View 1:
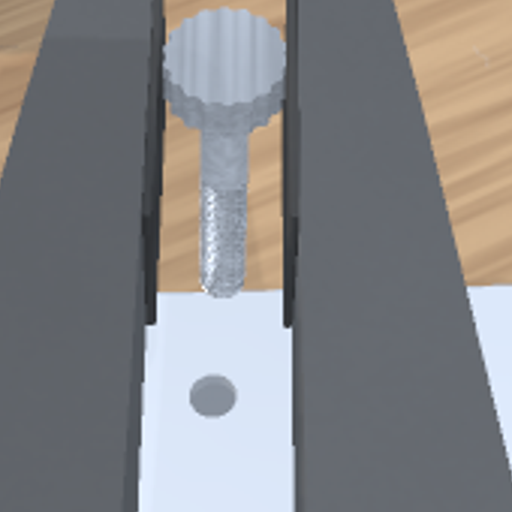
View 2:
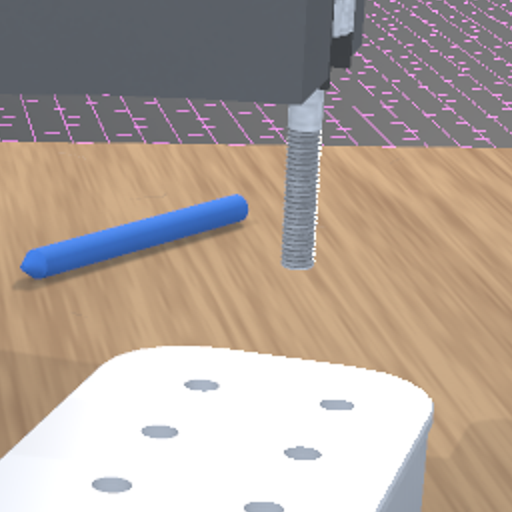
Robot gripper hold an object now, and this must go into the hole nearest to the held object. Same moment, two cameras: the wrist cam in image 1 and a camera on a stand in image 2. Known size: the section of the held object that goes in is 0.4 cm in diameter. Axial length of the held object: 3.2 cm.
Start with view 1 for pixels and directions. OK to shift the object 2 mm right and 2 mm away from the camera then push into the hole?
Not yet. That move goes the wrong way. Tilt the object's rear end 3° left, pivoting on its tip. Shift the object 2 mm left and 2 mm away from the camera. Then guide it straight in.
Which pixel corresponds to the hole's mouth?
(213, 395)
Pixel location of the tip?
(222, 280)
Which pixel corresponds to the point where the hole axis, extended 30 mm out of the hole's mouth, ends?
(194, 227)
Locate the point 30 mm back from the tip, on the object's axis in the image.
(225, 70)
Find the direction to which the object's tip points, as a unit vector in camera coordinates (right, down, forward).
[-0.02, 0.67, 0.74]
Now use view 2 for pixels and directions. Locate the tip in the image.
(297, 265)
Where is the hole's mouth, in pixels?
(302, 453)
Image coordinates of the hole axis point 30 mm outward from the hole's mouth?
(319, 212)
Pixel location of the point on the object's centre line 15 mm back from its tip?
(304, 139)
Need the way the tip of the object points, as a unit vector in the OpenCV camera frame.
[-0.05, 0.92, 0.39]
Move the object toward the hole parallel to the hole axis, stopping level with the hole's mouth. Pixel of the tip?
(284, 457)
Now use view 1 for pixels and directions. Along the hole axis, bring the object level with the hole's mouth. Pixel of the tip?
(234, 411)
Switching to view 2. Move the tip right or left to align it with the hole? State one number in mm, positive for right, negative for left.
2
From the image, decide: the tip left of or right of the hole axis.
Left
